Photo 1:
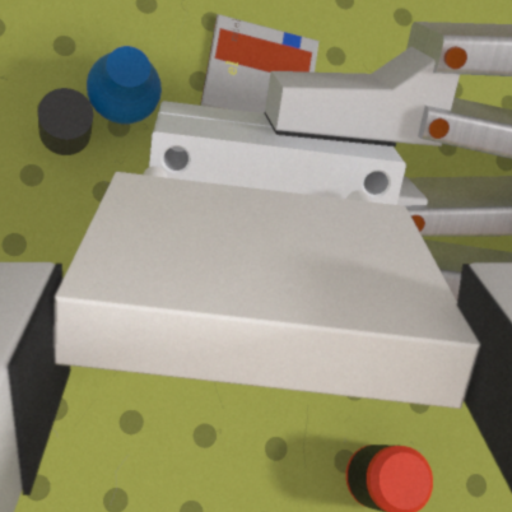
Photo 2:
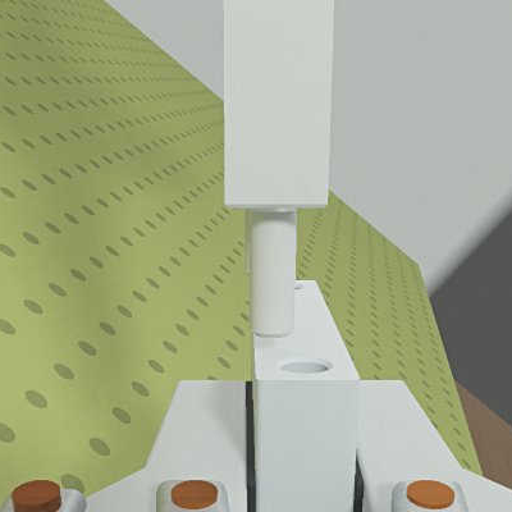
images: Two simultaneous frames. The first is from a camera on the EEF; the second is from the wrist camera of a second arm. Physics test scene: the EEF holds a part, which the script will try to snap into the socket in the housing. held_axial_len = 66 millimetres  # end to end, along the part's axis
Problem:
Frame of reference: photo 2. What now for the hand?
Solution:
Move the part 3.8 mm right and 3.6 mm towards the camera. Then slide it straight in.
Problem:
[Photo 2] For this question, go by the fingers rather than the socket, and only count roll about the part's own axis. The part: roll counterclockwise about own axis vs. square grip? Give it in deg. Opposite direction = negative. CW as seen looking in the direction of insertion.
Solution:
-6
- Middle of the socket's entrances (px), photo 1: x=277, y=171
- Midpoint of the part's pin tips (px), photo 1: x=256, y=188
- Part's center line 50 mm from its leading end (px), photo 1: x=261, y=299
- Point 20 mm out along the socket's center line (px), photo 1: x=284, y=205
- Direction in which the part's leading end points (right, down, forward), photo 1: [0.02, -0.41, 0.91]
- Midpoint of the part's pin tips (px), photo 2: x=264, y=299
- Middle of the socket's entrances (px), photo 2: x=292, y=317
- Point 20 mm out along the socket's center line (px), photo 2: x=295, y=161
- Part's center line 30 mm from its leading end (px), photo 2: x=266, y=63
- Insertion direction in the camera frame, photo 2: [0.00, 0.95, 0.32]
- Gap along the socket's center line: 1.7 mm
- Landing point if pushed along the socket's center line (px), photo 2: x=264, y=311
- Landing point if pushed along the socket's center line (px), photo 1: x=256, y=186
